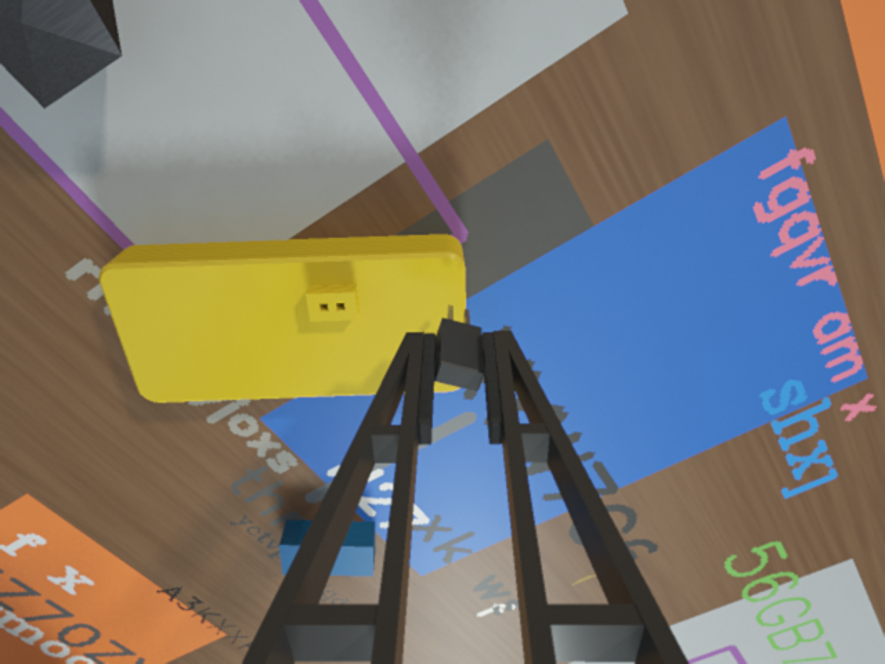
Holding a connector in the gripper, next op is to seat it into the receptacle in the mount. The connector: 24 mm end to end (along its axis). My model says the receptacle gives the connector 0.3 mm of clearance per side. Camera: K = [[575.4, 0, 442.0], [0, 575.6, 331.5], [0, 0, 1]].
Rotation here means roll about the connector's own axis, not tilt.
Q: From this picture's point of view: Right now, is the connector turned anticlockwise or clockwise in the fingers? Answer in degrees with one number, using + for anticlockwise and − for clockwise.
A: -17

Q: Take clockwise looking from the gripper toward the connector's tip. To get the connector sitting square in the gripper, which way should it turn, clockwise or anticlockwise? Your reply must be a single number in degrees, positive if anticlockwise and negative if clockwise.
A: 17

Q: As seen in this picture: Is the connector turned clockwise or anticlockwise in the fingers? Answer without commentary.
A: Clockwise

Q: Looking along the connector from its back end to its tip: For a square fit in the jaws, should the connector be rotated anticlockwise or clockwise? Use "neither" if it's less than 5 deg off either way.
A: Anticlockwise
